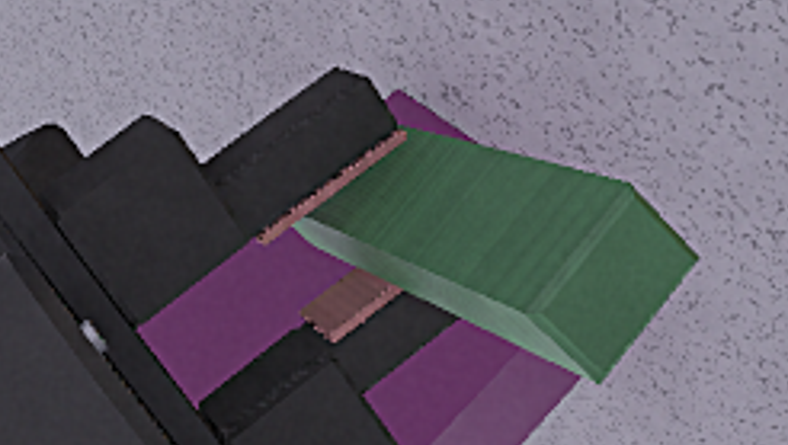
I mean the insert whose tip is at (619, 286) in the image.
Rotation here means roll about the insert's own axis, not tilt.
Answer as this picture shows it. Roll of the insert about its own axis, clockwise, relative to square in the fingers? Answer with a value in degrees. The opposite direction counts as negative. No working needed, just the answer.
-13
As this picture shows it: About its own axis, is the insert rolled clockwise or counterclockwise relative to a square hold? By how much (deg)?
counterclockwise, 13°
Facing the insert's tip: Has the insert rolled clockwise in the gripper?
no
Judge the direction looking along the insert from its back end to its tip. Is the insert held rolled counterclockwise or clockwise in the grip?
clockwise
